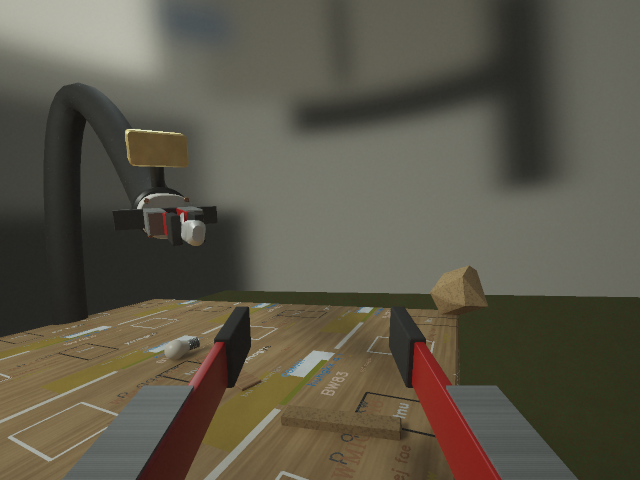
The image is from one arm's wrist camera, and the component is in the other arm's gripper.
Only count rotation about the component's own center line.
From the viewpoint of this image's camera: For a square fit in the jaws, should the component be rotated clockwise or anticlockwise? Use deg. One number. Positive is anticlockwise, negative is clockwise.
12.9
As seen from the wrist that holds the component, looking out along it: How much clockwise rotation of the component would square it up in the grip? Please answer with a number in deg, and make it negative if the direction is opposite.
12.9
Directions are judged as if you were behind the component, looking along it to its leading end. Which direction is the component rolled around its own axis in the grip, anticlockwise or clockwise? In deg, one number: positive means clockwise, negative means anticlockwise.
-12.9
